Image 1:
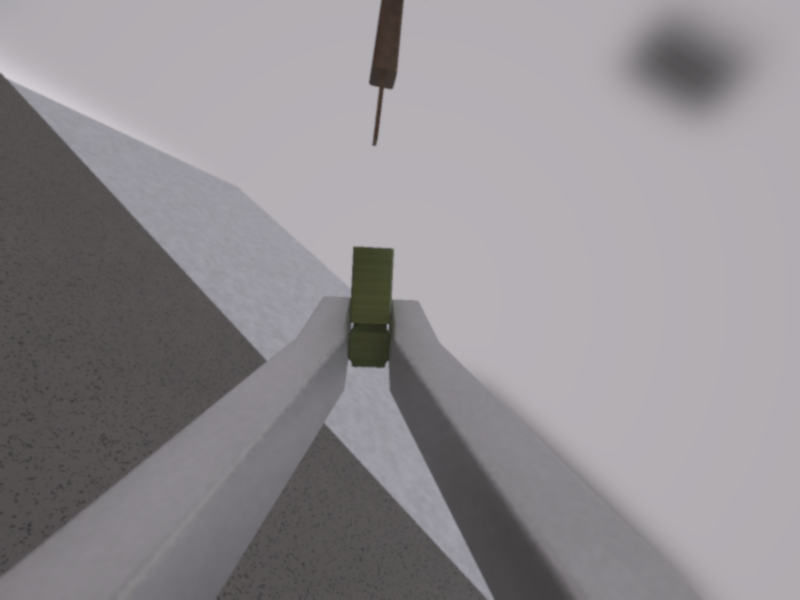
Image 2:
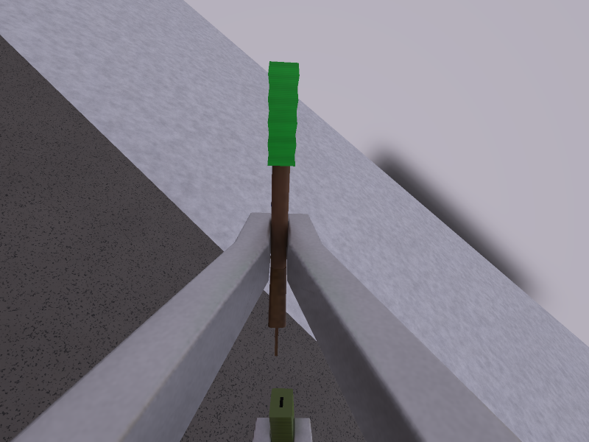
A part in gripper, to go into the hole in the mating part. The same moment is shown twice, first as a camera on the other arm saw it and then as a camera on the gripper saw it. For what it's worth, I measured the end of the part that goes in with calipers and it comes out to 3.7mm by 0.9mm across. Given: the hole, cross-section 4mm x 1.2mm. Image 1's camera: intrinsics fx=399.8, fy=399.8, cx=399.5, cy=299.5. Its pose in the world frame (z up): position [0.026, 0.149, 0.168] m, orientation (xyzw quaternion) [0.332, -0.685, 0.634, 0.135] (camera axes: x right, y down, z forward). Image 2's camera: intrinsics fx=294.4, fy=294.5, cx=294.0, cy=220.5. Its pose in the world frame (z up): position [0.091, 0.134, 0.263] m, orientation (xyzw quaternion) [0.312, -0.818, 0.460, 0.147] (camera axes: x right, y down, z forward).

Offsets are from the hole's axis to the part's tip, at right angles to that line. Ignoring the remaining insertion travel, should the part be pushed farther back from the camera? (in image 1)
No.
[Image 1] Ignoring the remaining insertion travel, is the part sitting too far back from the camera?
Yes.
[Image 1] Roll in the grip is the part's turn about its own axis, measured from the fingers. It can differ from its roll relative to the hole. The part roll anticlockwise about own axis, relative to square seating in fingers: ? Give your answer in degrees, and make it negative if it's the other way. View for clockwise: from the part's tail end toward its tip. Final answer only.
2
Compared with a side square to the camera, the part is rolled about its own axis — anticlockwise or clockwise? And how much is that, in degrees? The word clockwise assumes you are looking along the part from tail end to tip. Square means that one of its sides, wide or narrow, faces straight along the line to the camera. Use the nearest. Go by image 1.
Hard to tell from this view: somewhere between 1 deg clockwise and 27 deg anticlockwise. A closer look or another angle would help.
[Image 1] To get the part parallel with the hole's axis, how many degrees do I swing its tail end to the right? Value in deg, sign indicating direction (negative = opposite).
-4
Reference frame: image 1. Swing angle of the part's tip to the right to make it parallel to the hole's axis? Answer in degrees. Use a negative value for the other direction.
4
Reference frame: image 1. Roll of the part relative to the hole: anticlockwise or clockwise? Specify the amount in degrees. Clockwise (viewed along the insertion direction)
Anticlockwise, 5 deg
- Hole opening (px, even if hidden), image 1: (373, 250)
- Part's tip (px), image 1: (374, 142)
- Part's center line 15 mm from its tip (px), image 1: (383, 74)
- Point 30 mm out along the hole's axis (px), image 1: (380, 109)
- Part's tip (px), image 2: (276, 351)
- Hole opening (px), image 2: (281, 402)
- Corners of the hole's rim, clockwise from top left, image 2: (280, 396), (283, 397), (282, 407), (279, 407)
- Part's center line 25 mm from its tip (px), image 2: (277, 291)
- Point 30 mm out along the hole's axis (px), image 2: (277, 340)
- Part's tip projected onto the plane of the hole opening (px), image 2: (279, 398)
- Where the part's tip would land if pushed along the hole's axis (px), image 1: (369, 251)
